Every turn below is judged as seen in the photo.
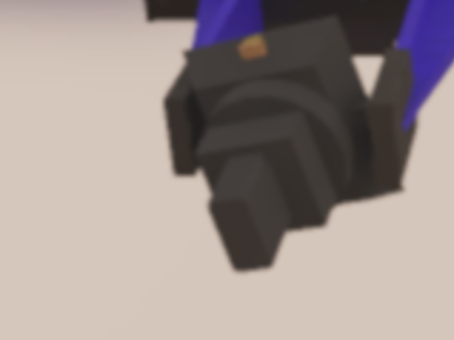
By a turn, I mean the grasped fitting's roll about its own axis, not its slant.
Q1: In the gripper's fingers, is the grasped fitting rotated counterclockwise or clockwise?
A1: counterclockwise
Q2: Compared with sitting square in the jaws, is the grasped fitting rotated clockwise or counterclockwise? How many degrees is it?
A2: 13.9° counterclockwise
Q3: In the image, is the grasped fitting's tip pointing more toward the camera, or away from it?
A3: toward
